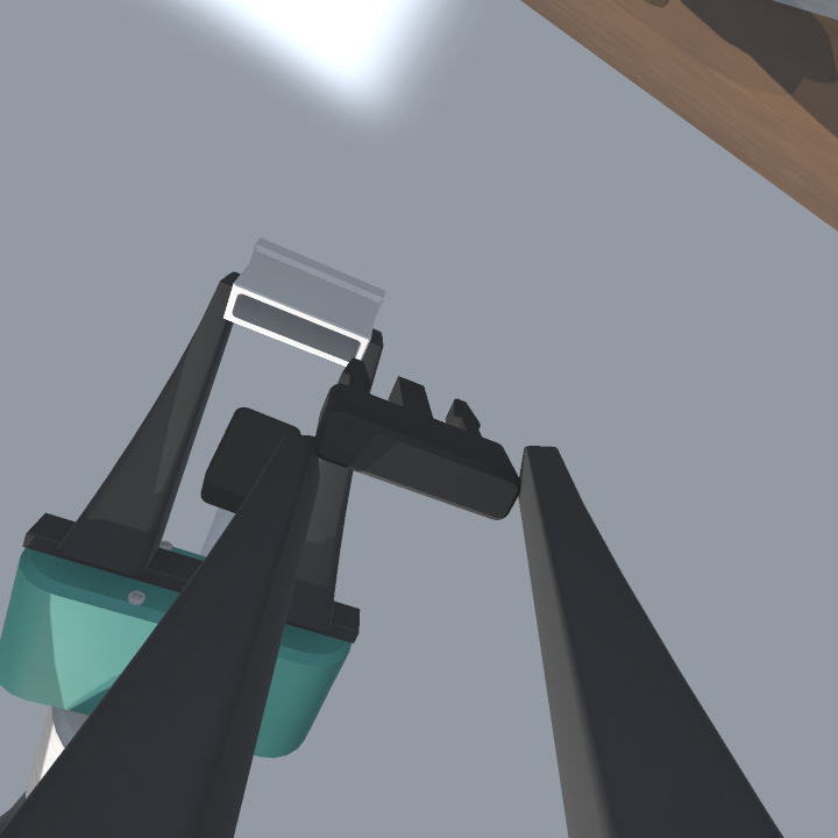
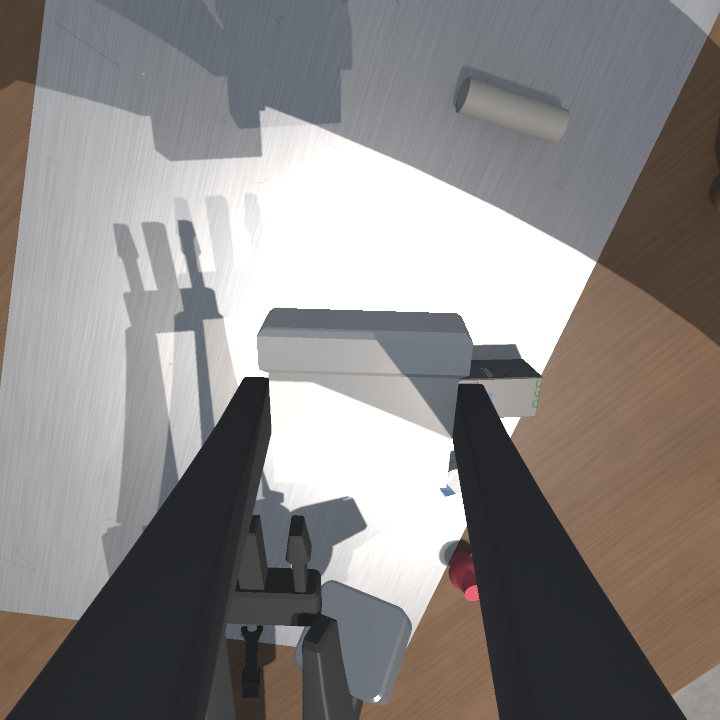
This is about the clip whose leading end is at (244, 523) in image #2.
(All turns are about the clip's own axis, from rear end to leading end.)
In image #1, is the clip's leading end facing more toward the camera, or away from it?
away
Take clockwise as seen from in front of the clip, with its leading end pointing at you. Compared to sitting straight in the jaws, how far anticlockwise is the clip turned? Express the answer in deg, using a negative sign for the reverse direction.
+21
